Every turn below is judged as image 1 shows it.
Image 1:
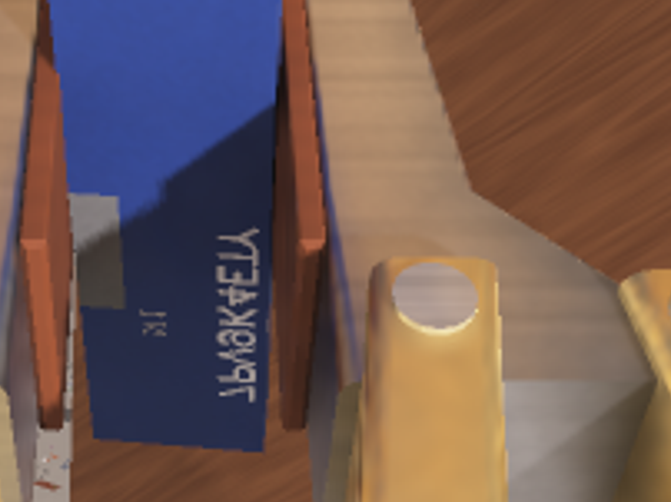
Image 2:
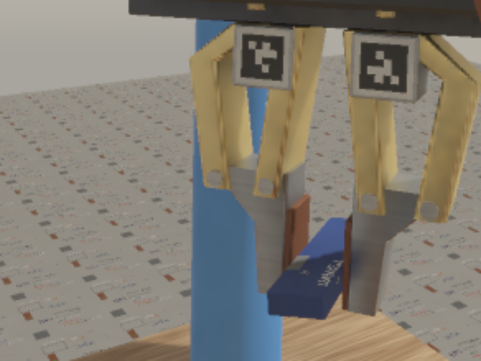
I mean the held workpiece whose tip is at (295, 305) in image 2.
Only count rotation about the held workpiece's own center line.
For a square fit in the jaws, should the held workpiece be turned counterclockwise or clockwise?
Counterclockwise
